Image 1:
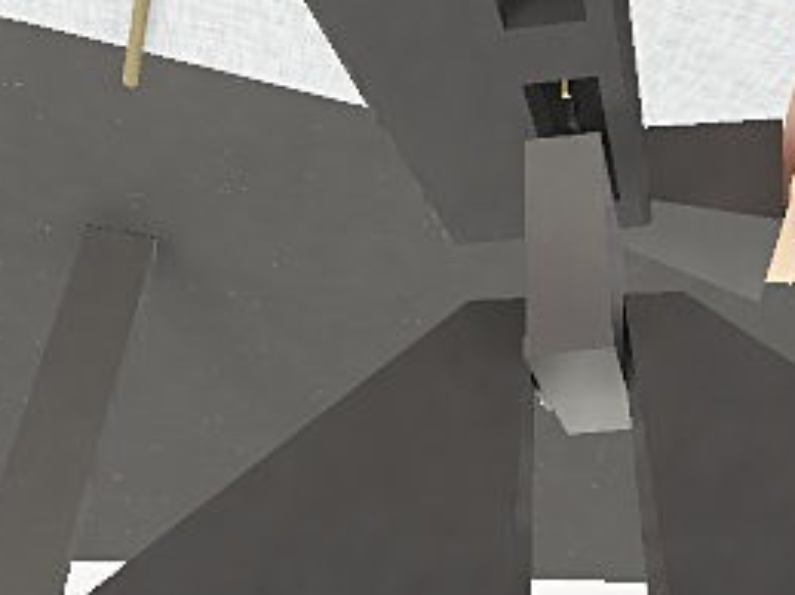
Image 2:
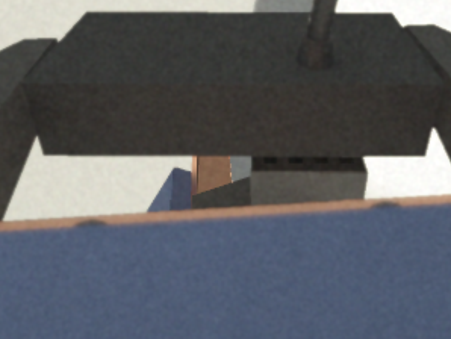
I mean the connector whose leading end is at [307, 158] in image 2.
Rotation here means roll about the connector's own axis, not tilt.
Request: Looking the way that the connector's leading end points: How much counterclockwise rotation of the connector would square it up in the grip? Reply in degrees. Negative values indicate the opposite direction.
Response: -7

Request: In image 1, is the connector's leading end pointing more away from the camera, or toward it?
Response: away
